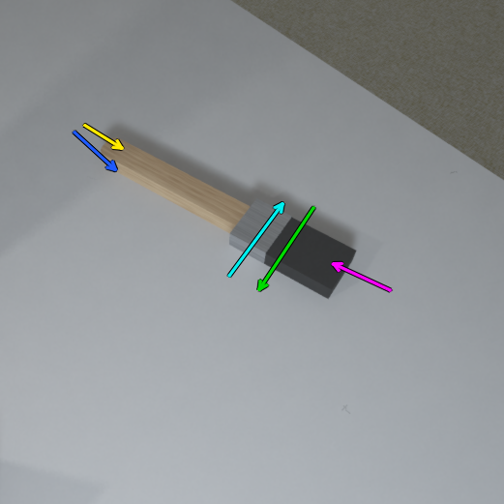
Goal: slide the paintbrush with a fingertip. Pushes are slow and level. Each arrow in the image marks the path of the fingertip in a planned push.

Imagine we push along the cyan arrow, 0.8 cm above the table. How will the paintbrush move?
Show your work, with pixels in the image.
The push goes from (229, 275) to (282, 203).
In the image, it goes mostly up.
The center of mass is at (232, 215).
The push's line passes right of the center of mass.
Pushing up, right of the center of mass, turns it counterclockwise.
Answer: It slides, and turns counterclockwise by about 25° (seen from above).
